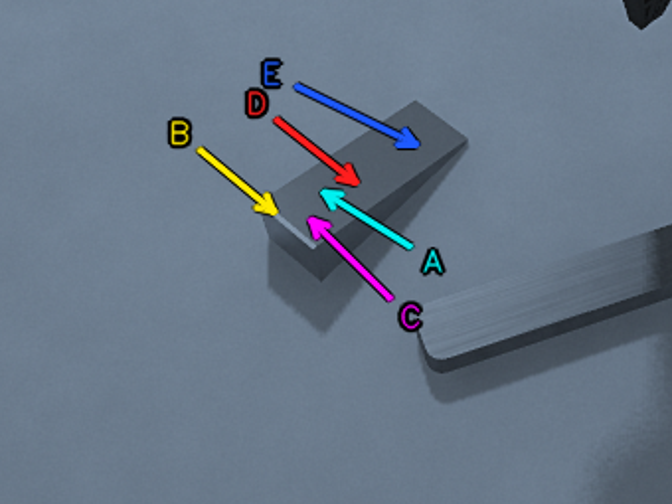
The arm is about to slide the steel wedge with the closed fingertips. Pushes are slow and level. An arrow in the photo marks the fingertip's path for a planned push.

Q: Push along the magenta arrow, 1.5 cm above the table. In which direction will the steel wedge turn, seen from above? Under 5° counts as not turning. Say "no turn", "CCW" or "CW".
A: CW
